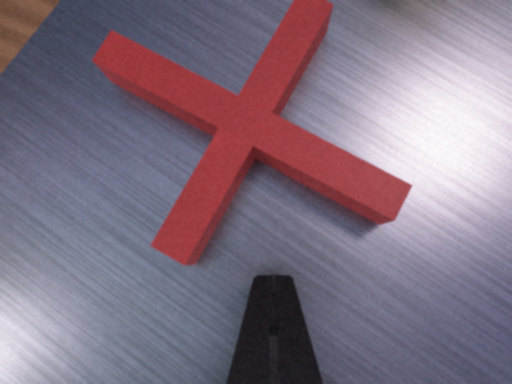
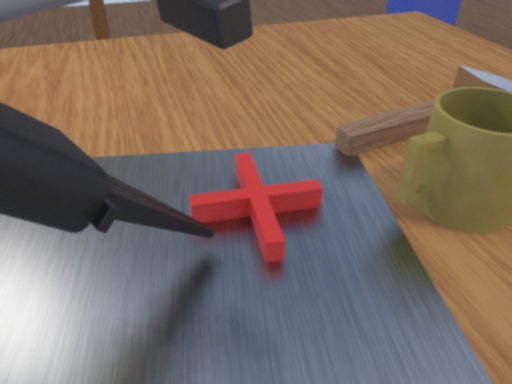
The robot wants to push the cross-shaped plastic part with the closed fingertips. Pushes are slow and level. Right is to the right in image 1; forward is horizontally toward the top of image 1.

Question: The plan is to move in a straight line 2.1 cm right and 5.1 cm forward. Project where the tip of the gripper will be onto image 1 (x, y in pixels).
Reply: (329, 139)

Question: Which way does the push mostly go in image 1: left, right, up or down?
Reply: up

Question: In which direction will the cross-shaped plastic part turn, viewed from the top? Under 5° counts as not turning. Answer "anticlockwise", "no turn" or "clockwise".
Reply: anticlockwise

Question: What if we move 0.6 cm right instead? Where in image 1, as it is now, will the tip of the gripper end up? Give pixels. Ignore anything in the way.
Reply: (290, 279)
